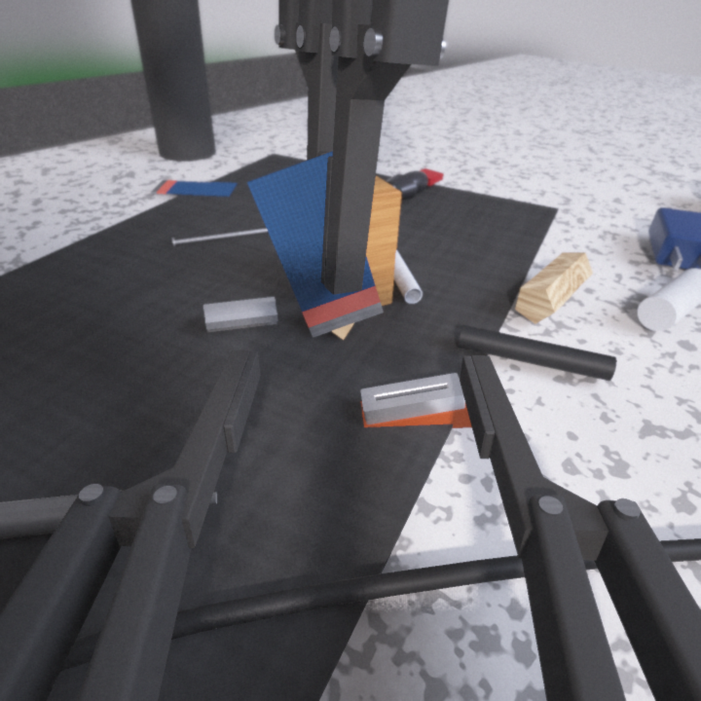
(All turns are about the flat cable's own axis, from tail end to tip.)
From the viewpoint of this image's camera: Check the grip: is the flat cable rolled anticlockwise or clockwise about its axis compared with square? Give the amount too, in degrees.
17 degrees clockwise
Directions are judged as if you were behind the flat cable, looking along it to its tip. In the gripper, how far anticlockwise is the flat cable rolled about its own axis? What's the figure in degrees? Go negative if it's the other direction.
-17
